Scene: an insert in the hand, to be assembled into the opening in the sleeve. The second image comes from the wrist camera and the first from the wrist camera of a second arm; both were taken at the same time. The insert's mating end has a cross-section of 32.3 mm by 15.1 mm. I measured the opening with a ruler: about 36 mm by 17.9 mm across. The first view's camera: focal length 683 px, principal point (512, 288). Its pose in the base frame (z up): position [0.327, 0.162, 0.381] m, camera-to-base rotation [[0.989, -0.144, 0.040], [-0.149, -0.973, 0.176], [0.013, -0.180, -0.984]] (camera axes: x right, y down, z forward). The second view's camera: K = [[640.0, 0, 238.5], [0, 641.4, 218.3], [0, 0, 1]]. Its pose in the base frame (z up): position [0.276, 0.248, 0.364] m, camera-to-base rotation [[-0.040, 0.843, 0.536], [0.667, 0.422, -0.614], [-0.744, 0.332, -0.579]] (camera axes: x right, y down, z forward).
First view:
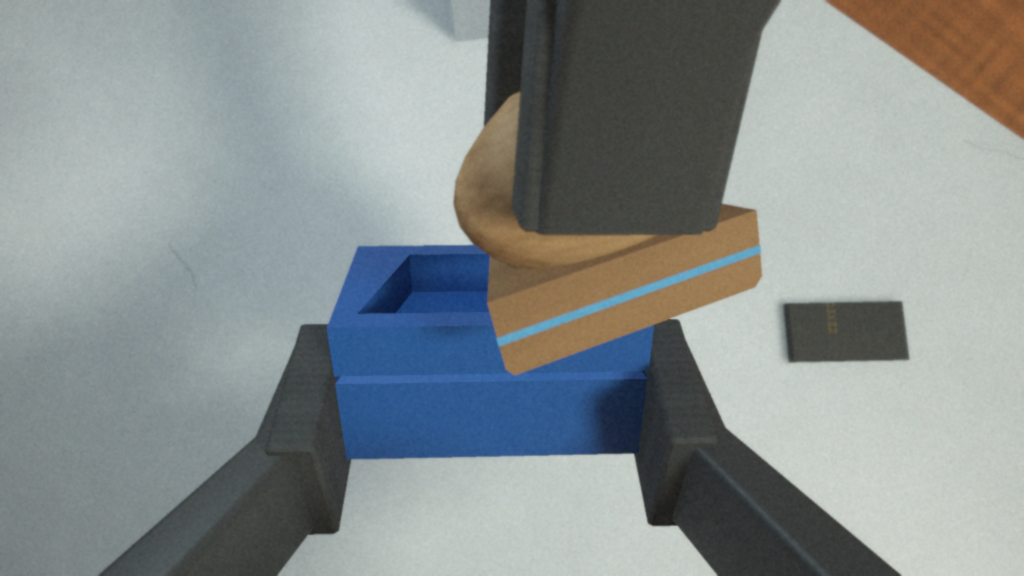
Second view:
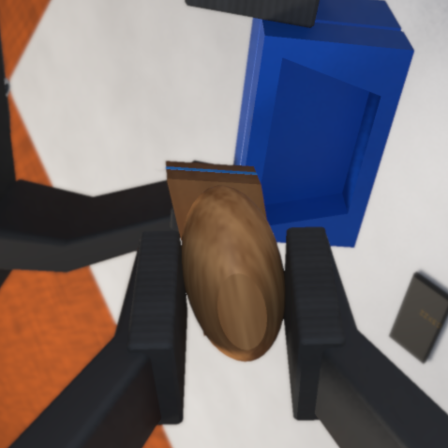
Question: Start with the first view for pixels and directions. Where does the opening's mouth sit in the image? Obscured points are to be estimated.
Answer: (491, 280)
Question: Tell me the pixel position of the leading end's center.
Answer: (613, 306)
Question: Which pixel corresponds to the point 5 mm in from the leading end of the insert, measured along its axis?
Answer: (606, 270)
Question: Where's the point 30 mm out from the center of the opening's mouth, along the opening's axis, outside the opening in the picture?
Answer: (488, 69)
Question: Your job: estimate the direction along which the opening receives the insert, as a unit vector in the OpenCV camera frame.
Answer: [0.00, 0.87, 0.48]
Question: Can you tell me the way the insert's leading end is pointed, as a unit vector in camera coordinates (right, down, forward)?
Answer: [0.23, 0.88, 0.42]
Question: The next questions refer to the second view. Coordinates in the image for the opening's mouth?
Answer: (315, 155)
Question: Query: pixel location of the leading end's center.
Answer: (223, 228)
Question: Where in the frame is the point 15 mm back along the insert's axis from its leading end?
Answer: (232, 269)
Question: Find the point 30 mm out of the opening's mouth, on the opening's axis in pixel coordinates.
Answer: (341, 269)
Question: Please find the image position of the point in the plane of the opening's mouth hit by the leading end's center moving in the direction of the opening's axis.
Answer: (222, 214)
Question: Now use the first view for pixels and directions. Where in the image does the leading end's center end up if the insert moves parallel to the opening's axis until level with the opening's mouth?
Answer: (610, 336)
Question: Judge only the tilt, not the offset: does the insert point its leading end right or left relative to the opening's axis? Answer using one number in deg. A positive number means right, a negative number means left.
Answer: +14
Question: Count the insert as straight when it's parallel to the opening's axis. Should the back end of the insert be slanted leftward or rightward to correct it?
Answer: It should be slanted rightward.
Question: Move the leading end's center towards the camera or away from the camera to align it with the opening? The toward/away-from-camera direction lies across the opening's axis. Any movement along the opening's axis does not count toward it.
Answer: Away
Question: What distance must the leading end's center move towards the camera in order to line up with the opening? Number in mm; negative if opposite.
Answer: -13.9
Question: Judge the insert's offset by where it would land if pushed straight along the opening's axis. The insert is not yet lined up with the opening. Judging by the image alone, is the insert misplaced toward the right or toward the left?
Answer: Toward the right
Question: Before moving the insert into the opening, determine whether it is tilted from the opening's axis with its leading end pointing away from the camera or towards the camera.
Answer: Towards
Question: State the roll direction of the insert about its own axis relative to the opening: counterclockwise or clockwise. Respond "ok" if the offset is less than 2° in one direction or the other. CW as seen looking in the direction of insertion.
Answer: Counterclockwise
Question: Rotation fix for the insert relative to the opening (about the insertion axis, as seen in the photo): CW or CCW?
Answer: CW
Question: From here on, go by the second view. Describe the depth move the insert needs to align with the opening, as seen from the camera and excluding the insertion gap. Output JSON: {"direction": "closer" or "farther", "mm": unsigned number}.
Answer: {"direction": "closer", "mm": 11.1}
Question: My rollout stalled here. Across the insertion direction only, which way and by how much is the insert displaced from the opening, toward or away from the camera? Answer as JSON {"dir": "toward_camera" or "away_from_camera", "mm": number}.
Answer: {"dir": "away_from_camera", "mm": 11.1}
